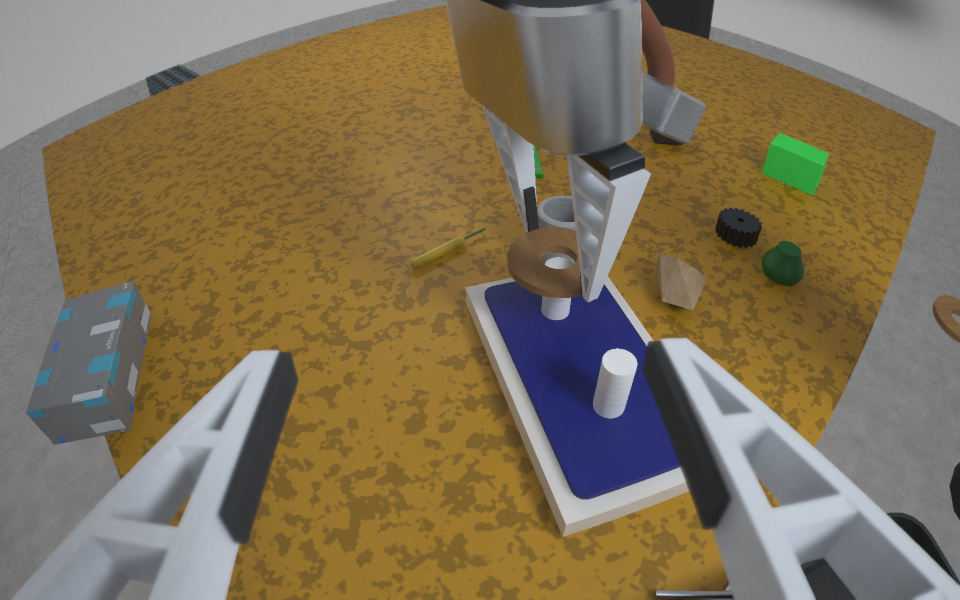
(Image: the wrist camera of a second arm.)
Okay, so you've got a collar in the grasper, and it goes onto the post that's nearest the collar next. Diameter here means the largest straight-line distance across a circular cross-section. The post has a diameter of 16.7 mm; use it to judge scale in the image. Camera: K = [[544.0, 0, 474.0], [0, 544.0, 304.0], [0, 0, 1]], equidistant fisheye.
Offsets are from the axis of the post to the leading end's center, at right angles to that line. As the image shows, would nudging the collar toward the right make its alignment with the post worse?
No
